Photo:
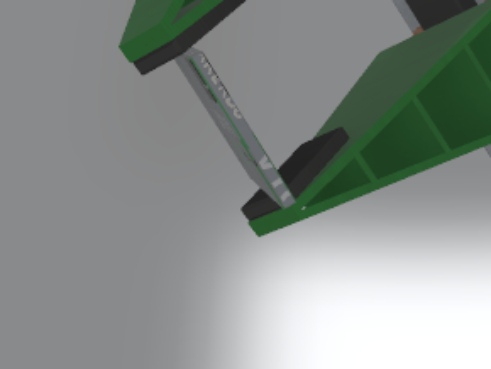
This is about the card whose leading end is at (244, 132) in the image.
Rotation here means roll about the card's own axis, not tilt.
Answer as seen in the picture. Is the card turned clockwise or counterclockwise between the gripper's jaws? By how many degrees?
Clockwise, 3°
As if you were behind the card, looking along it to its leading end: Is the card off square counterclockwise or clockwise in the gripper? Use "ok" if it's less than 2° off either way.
Counterclockwise
